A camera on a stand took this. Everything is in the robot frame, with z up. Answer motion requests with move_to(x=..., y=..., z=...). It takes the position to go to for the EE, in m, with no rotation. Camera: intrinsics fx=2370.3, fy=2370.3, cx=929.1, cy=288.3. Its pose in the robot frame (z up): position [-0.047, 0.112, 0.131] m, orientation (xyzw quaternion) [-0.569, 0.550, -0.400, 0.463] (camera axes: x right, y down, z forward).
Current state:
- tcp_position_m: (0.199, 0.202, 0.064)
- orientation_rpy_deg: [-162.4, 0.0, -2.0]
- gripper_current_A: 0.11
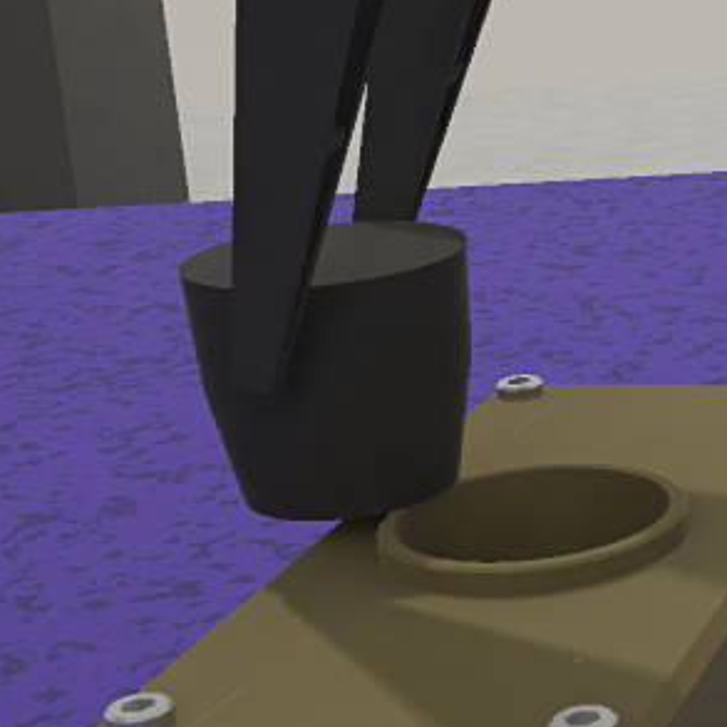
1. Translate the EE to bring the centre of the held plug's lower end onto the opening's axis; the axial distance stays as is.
move_to(x=0.189, y=0.179, z=0.064)

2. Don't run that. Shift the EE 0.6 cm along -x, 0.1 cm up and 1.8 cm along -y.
move_to(x=0.193, y=0.184, z=0.065)
